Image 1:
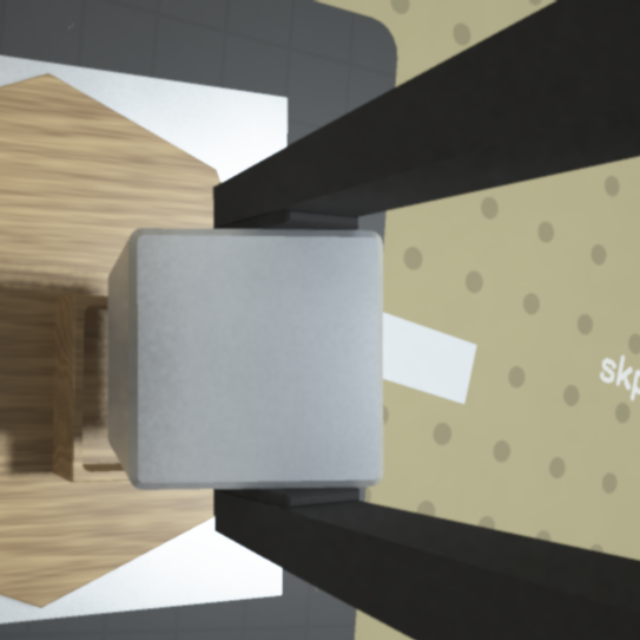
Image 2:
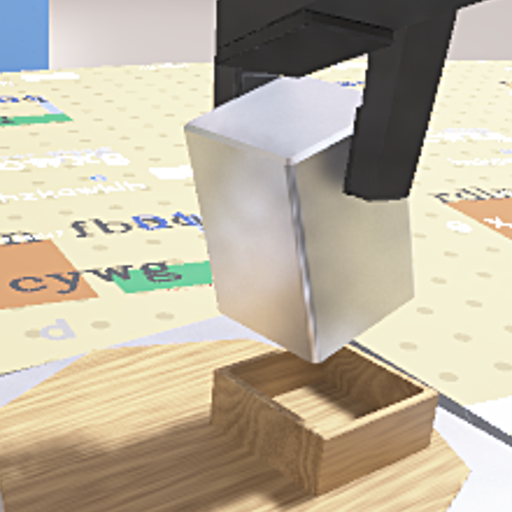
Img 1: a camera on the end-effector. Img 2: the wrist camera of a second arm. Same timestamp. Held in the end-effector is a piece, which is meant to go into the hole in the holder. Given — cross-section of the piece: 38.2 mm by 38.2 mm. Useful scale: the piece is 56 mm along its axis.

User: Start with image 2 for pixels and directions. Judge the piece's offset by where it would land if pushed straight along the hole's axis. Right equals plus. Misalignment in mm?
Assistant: -5 mm
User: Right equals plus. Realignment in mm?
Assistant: 5 mm
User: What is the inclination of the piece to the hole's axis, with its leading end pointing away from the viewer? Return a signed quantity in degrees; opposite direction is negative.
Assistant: +12
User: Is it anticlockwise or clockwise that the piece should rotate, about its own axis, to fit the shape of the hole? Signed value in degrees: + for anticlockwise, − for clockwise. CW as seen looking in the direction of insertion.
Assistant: -1
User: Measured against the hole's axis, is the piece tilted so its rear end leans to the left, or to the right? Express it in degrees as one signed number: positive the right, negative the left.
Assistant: -11
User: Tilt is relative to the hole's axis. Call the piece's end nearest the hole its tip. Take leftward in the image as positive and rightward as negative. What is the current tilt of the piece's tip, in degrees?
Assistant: -11°
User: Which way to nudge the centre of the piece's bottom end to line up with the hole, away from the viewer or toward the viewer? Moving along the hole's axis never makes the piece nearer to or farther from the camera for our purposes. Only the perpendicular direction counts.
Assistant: toward
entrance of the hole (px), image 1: [160, 388]
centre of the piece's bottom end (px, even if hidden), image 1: [195, 358]
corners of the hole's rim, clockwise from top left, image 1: [84, 304], [233, 310], [231, 466], [81, 472]
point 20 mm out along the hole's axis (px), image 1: [196, 391]
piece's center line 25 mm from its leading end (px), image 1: [218, 358]
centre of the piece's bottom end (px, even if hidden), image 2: [316, 306]
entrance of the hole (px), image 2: [327, 380]
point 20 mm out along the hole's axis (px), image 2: [335, 311]
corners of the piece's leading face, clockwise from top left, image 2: [222, 313], [317, 255], [412, 298], [316, 365]
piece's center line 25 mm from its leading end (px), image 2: [306, 223]
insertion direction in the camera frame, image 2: [-0.01, 0.90, 0.44]
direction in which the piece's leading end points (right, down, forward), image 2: [0.21, 0.80, 0.56]
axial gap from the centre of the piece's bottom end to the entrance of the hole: 19 mm
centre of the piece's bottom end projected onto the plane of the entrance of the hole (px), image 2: [309, 369]
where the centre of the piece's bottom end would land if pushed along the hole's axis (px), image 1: [161, 358]
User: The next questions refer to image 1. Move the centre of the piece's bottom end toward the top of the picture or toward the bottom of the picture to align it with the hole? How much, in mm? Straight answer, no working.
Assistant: 7 mm down
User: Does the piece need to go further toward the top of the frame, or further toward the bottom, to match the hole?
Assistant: Further toward the bottom
